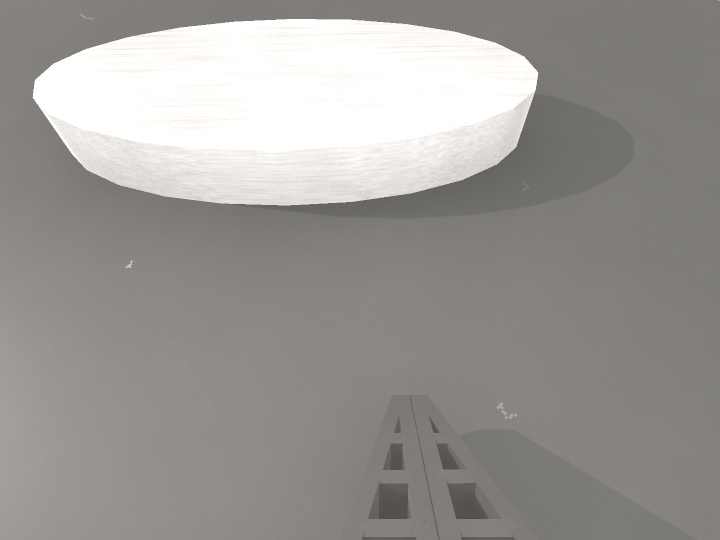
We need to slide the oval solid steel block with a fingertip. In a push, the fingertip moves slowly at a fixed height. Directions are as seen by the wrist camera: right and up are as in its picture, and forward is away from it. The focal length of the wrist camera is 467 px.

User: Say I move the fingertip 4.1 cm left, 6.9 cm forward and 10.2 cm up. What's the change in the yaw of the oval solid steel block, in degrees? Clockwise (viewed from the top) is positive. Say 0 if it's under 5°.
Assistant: 0
